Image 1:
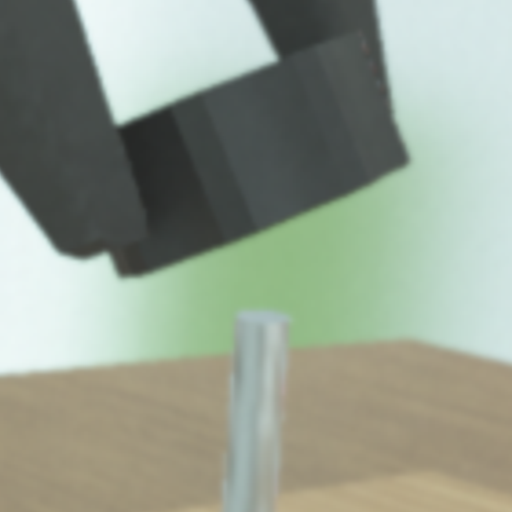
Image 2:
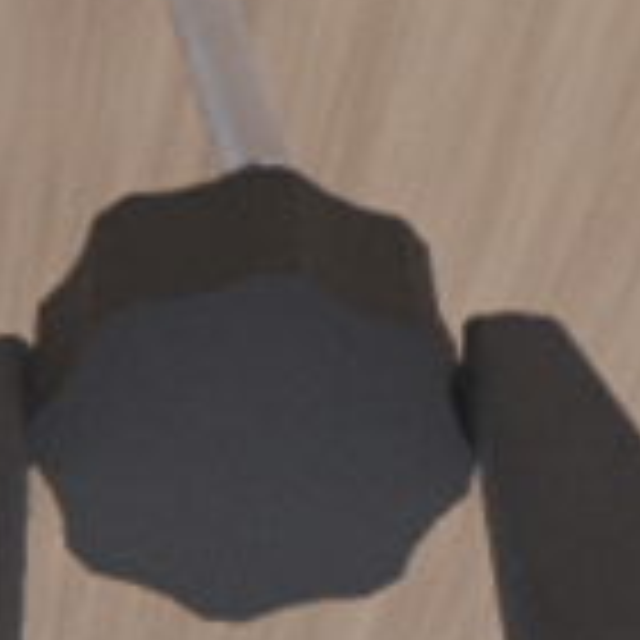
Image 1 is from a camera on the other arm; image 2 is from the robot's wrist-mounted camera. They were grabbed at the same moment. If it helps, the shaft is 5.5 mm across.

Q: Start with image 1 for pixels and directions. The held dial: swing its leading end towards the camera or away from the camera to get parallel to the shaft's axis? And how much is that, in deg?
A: 7 deg away
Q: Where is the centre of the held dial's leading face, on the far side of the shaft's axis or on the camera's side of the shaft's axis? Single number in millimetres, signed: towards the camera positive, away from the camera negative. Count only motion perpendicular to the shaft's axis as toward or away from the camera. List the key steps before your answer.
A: Image 1: leading end at (266, 221), shaft at (262, 316)
Image 2: leading end at (243, 337), shaft at (260, 183)
Let g be the gap along the axis, d the offset away from image 1's camera, and s the offset to the right in image 1
s ≈ -0.3 mm
In image 1 it looks 9.2 mm out along the axis: 0.97 g + 0.23 d = 9.2
In image 2 it looks -4.6 mm across the axis (right is positive): 0.86 d + 0.51 s = -4.6
Solving: g = 10.7 mm, d = -5.2 mm
Final answer: 5.2
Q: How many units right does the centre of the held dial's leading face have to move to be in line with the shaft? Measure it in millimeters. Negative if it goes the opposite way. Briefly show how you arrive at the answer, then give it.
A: Leading end at (266, 221), shaft at (262, 316)
Gap along the axis ≈ 10.7 mm
Pushed straight on, it lands at (258, 328)
Its miss has a component of 3.2 px left
Scale that way ≈ 10.09 px/mm
Offset = 3.2 / 10.09 = 0.3 mm
Final answer: 0.3
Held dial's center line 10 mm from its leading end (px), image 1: (227, 126)
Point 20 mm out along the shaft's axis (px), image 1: (276, 120)
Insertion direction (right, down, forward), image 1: [-0.08, 0.99, 0.14]
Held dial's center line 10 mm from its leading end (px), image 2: (248, 423)
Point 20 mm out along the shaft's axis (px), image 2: (335, 415)
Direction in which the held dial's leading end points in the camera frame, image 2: [0.07, -0.54, 0.84]
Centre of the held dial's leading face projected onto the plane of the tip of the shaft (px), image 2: (206, 218)
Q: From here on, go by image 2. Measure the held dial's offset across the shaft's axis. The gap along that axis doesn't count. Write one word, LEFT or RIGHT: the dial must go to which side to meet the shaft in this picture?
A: RIGHT
